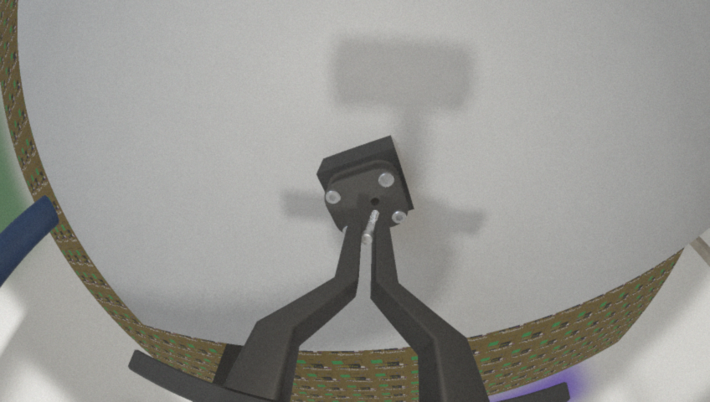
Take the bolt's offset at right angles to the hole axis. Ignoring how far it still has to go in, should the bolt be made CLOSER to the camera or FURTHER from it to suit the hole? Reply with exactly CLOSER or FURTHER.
FURTHER

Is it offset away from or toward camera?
Toward

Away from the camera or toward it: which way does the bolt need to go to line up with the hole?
away

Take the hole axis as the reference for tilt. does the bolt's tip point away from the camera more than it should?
yes

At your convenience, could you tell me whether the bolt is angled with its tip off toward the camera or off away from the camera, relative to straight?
Away

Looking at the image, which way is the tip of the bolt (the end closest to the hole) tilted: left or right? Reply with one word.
right
